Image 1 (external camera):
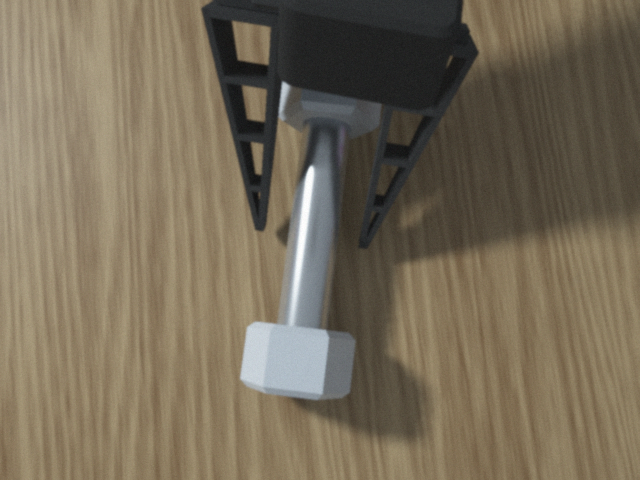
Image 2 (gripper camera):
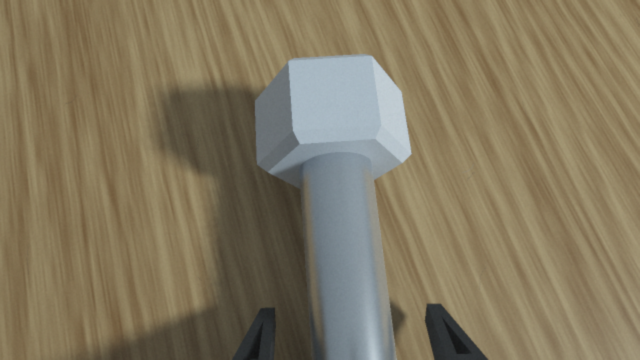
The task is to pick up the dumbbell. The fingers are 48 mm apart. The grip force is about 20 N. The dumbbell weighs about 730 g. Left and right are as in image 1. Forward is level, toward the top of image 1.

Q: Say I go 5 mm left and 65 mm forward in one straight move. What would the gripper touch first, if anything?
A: The dumbbell
